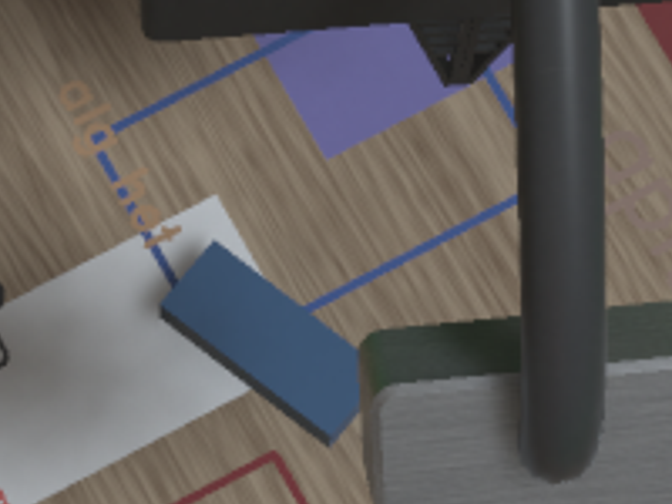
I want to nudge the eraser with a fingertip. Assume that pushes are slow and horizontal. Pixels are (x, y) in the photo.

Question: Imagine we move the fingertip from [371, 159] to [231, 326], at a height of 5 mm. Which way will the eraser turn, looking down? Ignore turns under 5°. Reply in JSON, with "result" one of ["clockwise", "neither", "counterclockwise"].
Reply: {"result": "counterclockwise"}
